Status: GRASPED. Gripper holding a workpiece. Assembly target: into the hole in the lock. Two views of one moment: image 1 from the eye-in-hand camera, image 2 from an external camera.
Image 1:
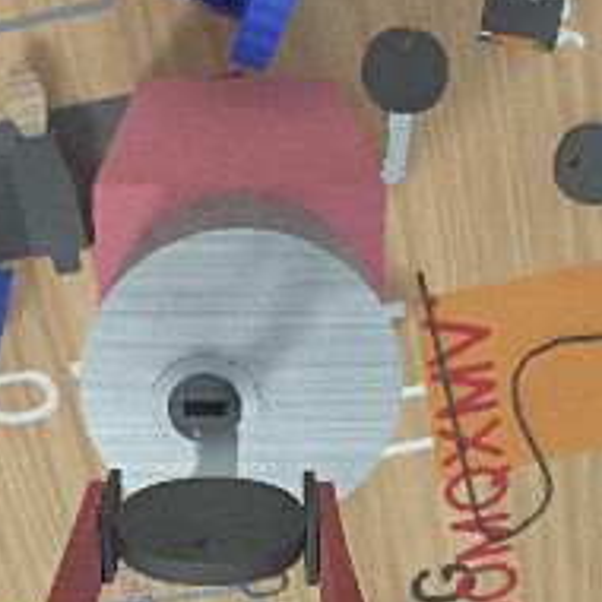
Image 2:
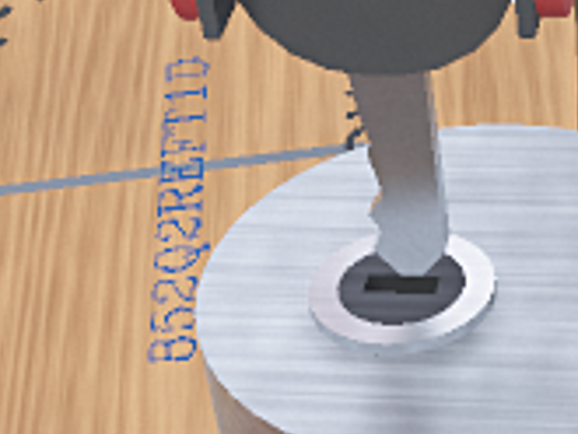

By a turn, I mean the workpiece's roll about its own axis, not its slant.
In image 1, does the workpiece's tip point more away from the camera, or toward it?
away
